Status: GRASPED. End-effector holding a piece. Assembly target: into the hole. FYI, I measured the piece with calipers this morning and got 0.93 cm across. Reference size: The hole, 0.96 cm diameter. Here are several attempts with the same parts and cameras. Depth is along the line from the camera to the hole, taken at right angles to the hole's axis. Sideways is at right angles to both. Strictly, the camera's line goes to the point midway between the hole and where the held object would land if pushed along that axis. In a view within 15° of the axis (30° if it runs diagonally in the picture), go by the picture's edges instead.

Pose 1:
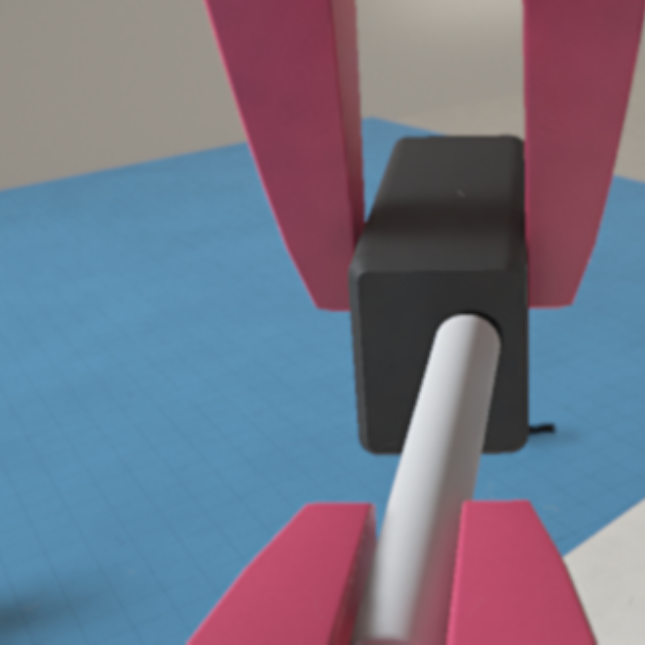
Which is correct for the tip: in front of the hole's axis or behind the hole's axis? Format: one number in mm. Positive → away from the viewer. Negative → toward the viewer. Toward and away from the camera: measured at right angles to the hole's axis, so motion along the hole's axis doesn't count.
-3.6

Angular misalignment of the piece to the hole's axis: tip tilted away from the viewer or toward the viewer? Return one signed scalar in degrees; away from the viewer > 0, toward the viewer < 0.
-0.6

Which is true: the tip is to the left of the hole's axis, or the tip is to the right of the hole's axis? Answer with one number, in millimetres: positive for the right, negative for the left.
-0.7
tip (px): (467, 344)
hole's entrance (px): (473, 338)

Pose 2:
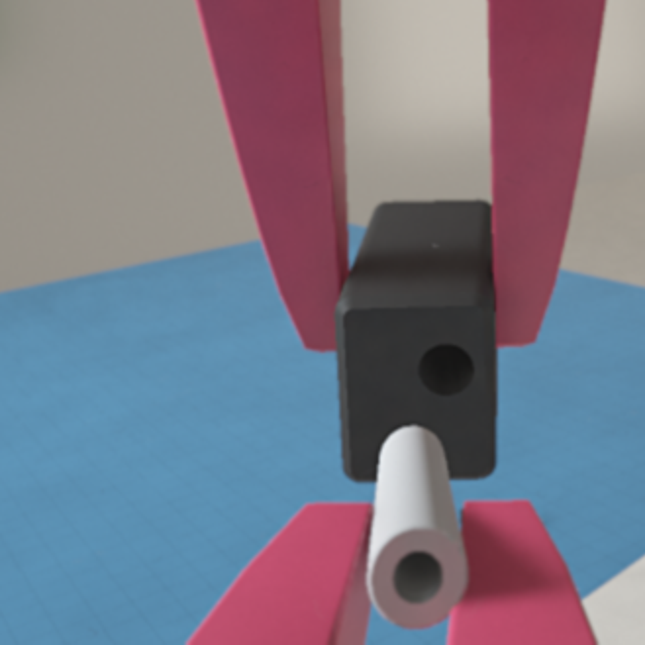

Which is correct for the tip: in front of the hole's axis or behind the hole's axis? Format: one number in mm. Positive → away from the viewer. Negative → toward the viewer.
1.4

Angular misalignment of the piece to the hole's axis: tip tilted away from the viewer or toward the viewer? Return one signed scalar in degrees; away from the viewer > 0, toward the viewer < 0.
19.8

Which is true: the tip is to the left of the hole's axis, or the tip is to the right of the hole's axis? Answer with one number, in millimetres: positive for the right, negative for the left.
-3.4
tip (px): (412, 459)
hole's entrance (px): (446, 369)

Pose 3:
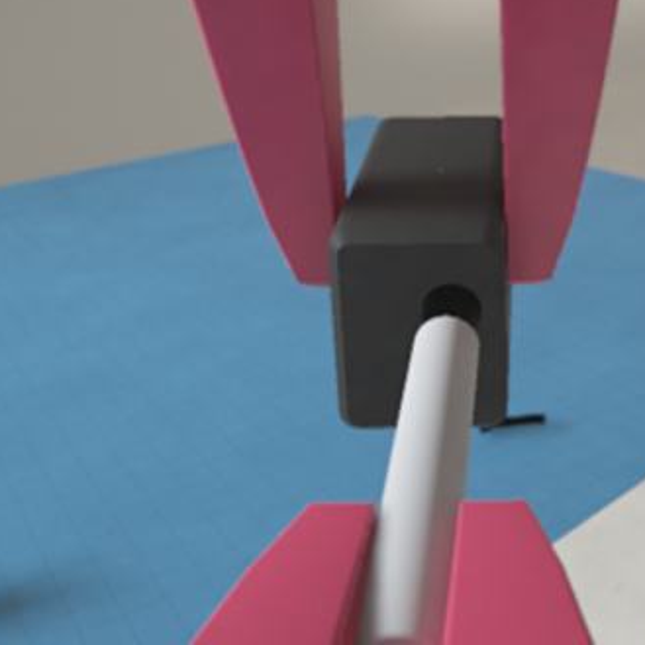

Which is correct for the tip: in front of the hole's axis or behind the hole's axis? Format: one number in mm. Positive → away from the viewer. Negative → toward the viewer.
0.0

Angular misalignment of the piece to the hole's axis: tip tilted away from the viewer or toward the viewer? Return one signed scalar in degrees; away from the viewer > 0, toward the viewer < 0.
0.1

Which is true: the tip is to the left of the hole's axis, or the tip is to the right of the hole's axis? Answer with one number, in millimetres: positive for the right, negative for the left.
0.0
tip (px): (447, 345)
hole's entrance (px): (451, 311)

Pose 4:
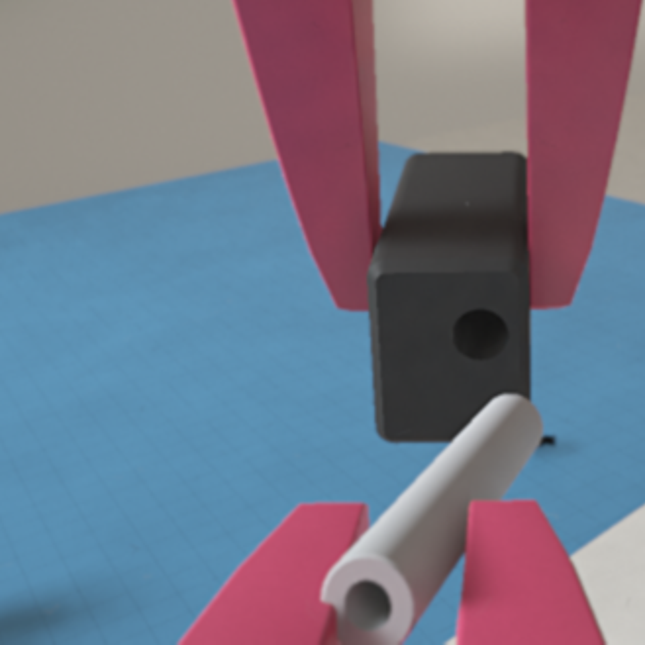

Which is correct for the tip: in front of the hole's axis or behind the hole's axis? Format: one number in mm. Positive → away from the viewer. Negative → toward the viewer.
0.8

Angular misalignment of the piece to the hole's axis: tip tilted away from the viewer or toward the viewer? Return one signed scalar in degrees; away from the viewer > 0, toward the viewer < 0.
16.0

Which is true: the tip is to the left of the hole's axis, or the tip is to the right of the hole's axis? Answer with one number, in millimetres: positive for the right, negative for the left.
5.9
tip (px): (511, 426)
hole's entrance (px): (480, 334)

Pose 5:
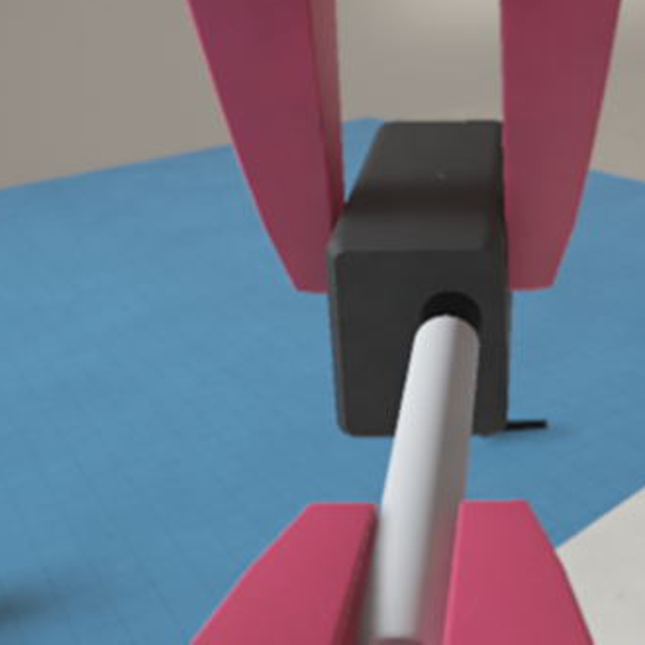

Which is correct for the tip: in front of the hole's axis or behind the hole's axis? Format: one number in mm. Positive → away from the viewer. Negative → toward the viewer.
0.0

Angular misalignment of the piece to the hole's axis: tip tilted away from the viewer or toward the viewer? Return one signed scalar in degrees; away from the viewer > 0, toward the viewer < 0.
0.0

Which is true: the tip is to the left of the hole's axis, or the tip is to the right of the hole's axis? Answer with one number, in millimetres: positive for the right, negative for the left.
0.0
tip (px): (447, 345)
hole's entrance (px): (450, 319)

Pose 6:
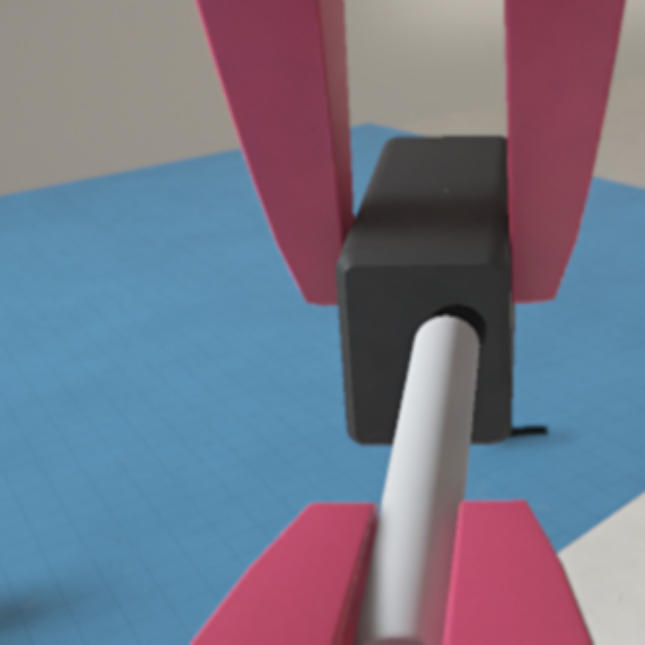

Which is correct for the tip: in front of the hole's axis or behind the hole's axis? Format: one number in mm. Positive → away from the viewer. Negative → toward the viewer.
-4.5

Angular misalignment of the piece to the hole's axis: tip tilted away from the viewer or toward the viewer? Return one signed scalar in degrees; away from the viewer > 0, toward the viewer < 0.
-0.2

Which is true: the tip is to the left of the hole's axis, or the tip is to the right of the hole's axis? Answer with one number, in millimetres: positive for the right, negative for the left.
-1.2
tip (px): (447, 345)
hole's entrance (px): (457, 331)

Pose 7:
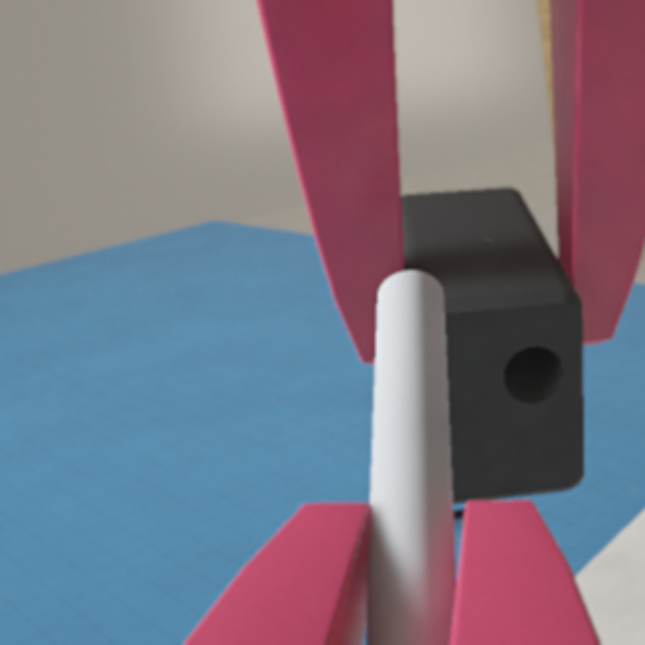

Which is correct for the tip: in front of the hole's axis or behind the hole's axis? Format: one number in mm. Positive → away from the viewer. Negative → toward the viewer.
-22.2

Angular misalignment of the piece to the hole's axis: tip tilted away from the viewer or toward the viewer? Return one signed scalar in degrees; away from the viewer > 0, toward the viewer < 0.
-16.0

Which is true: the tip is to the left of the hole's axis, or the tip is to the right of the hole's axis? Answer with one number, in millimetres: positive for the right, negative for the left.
-14.1
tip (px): (411, 296)
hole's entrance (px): (533, 375)

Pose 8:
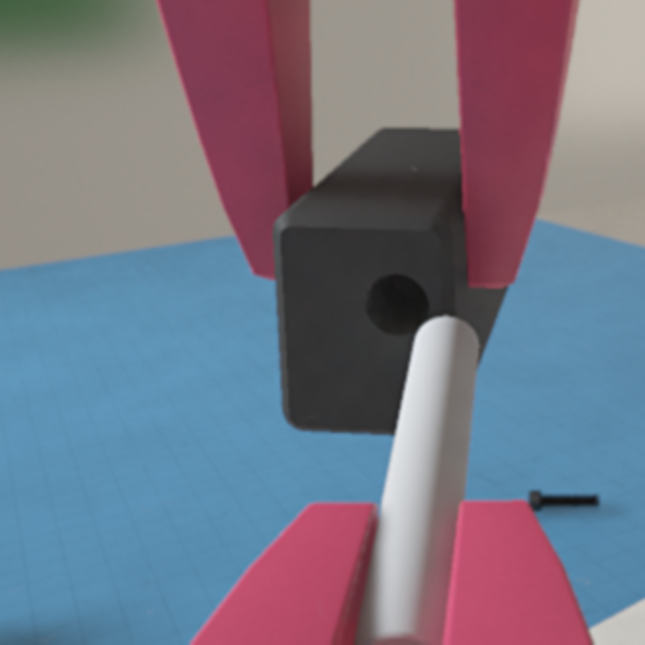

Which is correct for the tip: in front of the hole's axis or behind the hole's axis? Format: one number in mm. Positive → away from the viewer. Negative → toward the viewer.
1.4

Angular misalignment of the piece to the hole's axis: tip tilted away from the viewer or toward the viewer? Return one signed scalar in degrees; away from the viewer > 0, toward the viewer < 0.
-1.7

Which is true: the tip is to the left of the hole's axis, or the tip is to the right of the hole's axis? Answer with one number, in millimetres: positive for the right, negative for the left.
9.3
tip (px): (447, 345)
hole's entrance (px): (397, 305)
